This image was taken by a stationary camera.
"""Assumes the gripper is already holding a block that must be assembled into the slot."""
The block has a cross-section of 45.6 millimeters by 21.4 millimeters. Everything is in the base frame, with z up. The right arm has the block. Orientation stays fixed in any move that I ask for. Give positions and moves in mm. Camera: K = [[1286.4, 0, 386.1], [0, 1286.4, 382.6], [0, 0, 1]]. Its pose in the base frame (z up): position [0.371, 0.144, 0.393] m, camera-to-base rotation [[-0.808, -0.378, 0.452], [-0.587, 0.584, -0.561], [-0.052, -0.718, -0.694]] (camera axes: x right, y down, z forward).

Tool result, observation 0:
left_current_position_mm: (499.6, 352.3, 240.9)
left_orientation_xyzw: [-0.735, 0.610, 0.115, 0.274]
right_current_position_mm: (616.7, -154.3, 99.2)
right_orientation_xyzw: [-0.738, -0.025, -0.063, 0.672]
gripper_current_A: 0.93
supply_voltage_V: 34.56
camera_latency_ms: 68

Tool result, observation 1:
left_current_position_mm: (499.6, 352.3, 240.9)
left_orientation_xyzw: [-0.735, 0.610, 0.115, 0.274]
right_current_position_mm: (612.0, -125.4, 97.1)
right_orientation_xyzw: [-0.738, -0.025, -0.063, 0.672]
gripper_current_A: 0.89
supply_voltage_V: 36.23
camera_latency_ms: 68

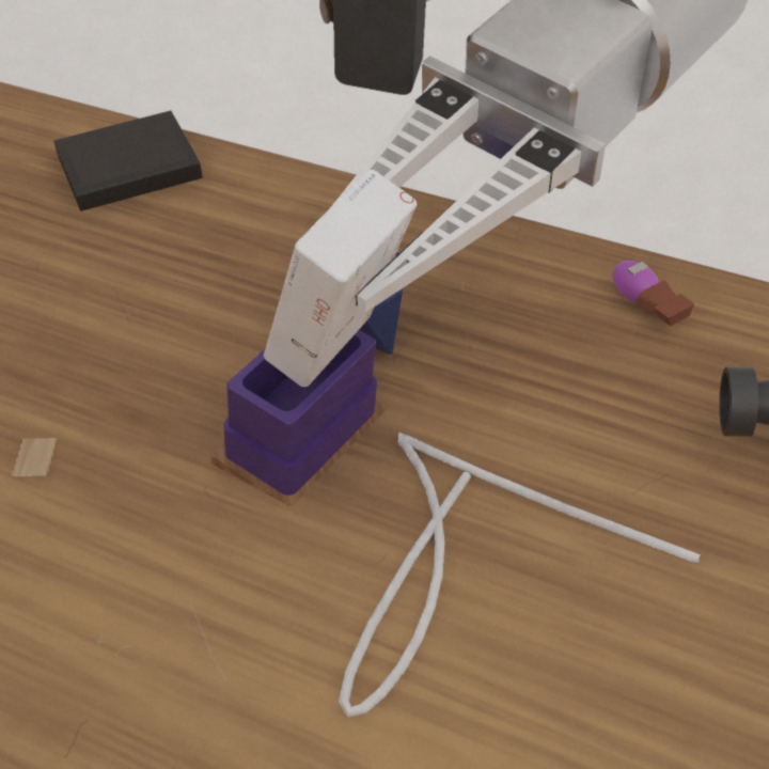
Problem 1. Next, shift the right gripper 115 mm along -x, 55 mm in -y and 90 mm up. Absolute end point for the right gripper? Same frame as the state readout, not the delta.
(497.0, -180.4, 187.1)
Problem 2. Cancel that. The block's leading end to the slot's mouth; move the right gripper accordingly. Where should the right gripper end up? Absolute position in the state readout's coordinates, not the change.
(615.6, -118.6, 86.2)
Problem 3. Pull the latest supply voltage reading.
36.23 V
